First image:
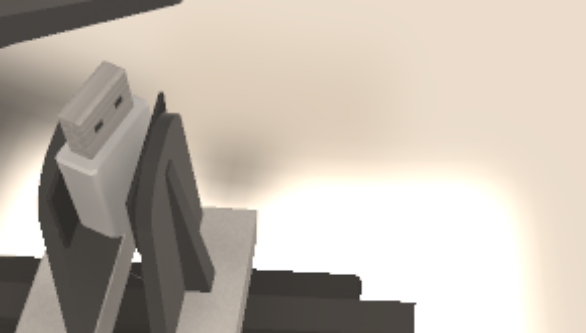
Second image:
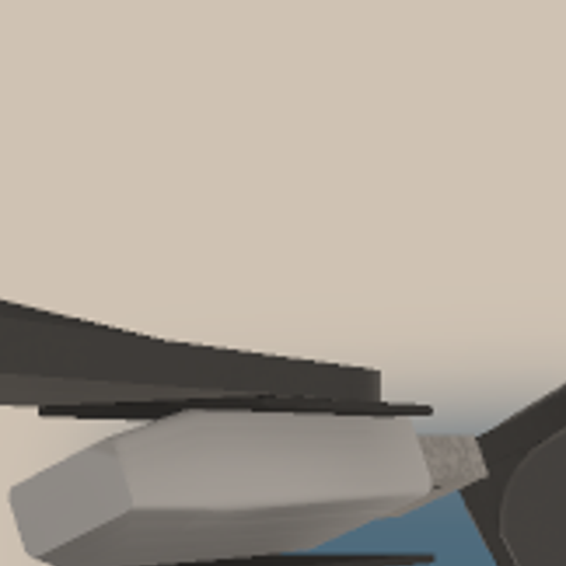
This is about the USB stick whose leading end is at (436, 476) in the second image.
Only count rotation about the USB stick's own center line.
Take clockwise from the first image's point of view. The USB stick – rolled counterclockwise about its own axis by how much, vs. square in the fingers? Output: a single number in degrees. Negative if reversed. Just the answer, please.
-20
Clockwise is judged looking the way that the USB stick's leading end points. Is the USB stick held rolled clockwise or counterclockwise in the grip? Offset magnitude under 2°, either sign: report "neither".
counterclockwise
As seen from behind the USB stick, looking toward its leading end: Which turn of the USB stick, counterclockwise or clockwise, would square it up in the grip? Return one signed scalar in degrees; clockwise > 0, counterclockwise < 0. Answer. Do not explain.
20
